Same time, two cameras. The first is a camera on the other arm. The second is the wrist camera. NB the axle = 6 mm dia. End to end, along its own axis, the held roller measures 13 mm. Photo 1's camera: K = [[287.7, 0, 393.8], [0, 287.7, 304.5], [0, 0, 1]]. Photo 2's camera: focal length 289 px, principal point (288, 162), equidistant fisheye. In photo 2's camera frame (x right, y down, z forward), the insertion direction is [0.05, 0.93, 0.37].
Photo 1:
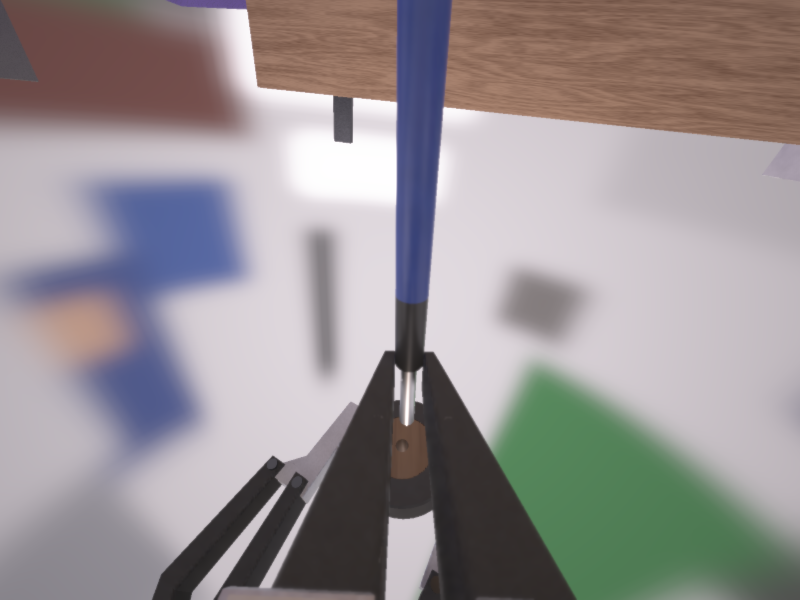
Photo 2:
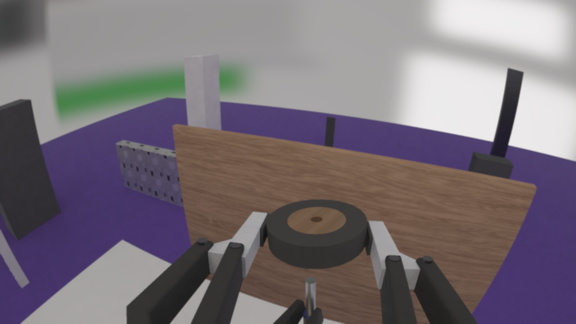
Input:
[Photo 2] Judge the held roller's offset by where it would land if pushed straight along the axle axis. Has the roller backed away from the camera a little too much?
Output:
Yes

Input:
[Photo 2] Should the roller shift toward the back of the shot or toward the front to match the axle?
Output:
Toward the front

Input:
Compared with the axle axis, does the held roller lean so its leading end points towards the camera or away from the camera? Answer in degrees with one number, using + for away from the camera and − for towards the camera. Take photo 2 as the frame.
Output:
-6

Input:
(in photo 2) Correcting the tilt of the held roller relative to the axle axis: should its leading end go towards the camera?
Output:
no
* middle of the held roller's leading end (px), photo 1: (402, 445)
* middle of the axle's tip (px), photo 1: (406, 418)
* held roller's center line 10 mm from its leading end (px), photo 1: (403, 455)
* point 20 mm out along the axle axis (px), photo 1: (405, 446)
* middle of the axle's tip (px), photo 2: (310, 280)
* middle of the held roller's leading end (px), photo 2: (317, 240)
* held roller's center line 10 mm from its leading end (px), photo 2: (316, 224)
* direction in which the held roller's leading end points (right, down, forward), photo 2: [0.06, 0.96, 0.27]
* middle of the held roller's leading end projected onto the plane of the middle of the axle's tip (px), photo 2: (316, 276)
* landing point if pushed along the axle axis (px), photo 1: (403, 409)

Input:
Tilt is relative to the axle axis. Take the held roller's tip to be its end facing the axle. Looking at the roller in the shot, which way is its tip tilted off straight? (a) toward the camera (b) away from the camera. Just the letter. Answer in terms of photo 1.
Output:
a

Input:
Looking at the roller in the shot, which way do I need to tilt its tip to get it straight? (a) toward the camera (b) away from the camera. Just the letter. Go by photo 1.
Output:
b
